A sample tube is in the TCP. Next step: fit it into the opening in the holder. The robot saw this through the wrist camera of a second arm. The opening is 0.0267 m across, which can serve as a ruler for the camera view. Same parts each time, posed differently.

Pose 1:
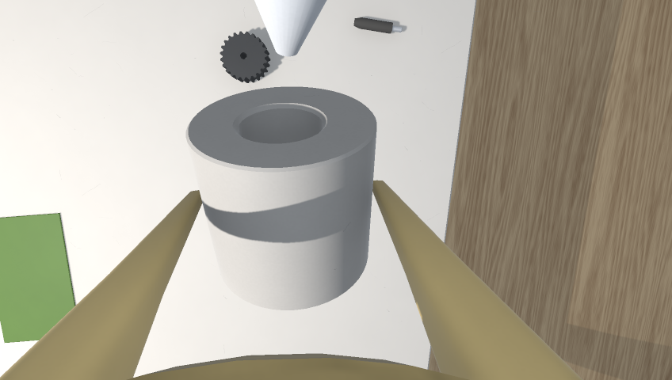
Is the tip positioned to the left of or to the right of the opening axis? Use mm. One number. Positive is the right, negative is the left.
3.5
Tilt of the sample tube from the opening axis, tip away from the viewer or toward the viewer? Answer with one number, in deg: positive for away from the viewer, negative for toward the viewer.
12
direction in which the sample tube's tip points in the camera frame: [-0.14, 0.68, 0.72]

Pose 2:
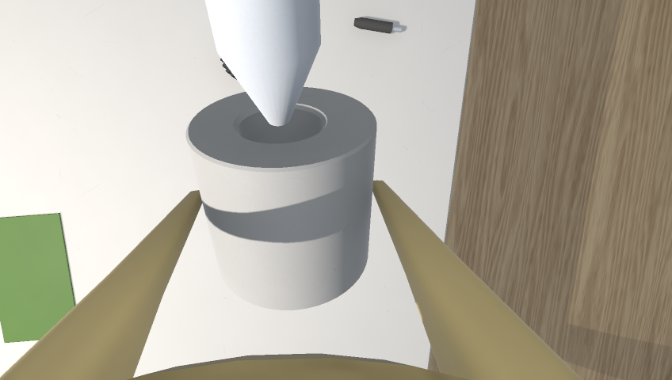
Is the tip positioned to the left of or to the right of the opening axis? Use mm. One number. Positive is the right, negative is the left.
-0.5
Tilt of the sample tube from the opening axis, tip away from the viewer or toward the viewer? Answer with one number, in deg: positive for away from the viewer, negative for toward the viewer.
11
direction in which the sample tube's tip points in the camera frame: [0.00, 0.69, 0.72]

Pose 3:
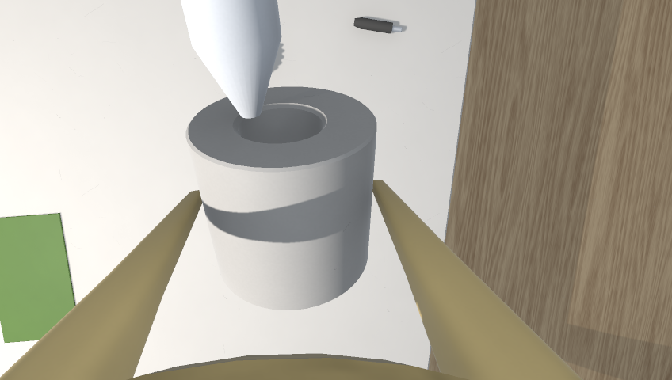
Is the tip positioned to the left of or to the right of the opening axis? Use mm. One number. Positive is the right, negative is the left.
-9.1
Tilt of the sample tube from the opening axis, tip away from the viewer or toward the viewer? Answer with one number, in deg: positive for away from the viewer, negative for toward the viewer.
-2
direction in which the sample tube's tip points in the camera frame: [0.04, 0.82, 0.56]

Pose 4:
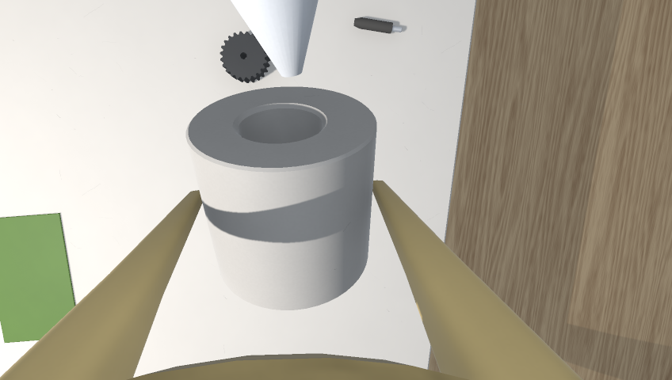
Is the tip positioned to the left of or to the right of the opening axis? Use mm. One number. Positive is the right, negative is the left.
4.5
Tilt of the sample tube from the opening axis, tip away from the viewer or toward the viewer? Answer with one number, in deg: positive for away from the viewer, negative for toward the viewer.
-3
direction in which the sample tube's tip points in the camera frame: [0.13, 0.83, 0.54]

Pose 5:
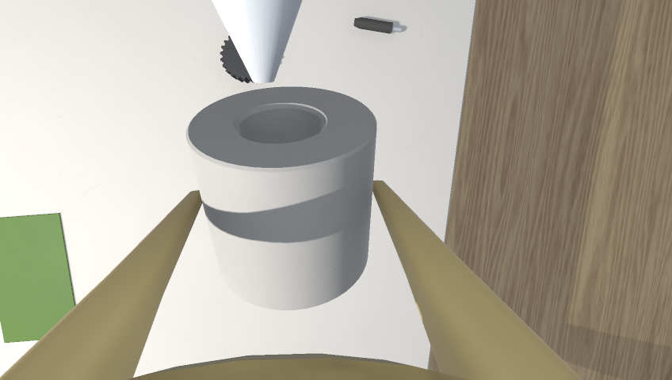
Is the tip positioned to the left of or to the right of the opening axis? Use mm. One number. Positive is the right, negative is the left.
-3.9
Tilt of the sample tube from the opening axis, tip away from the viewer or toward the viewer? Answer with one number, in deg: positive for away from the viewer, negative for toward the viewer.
-10
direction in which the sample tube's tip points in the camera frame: [-0.01, 0.90, 0.43]

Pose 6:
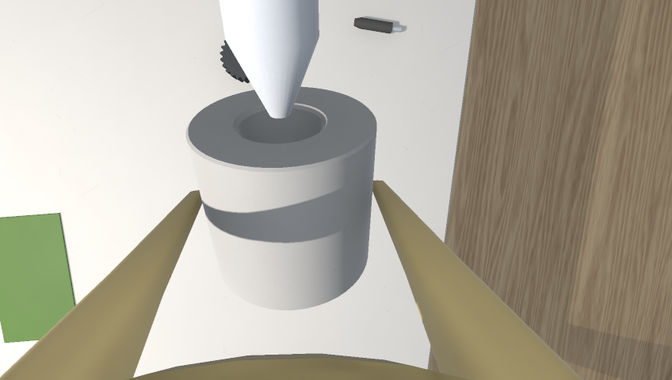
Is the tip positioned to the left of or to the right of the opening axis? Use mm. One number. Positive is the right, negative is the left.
0.0
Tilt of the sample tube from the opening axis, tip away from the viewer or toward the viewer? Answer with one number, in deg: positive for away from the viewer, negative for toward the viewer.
0
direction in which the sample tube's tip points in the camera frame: [0.00, 0.81, 0.58]

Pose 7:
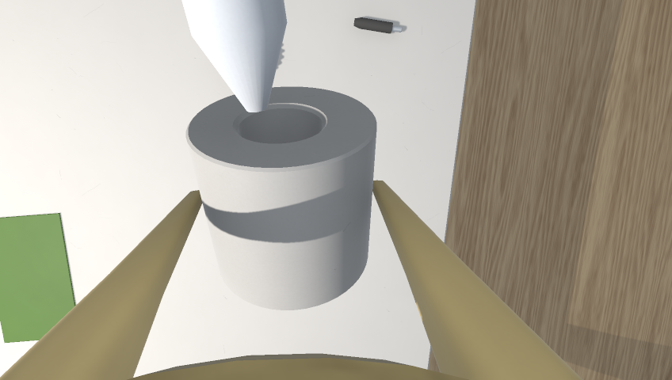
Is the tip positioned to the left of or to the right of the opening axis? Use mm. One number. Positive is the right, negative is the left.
-6.8
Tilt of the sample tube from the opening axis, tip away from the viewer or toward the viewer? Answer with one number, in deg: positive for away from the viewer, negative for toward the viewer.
-3
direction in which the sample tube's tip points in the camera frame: [0.09, 0.83, 0.55]

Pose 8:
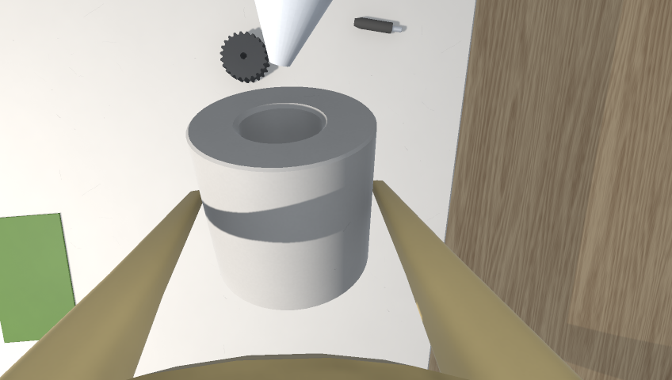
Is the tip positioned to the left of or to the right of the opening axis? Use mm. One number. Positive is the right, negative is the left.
1.3
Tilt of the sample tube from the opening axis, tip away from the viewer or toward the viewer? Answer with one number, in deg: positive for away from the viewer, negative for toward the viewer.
-6
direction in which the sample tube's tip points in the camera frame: [-0.23, 0.86, 0.45]
